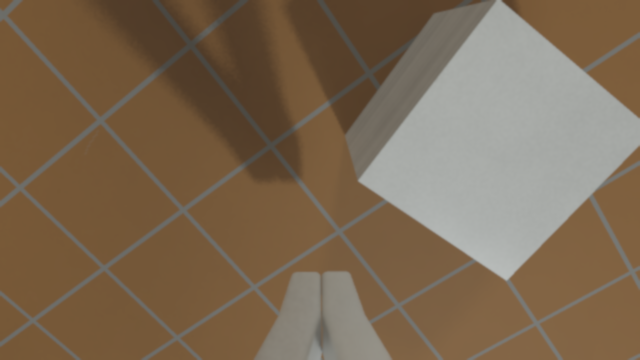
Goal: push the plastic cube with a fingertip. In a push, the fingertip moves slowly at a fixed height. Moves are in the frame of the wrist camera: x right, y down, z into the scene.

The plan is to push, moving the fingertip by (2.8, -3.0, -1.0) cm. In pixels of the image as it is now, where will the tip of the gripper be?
(438, 183)

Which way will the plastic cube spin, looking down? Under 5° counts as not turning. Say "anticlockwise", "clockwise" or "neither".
neither
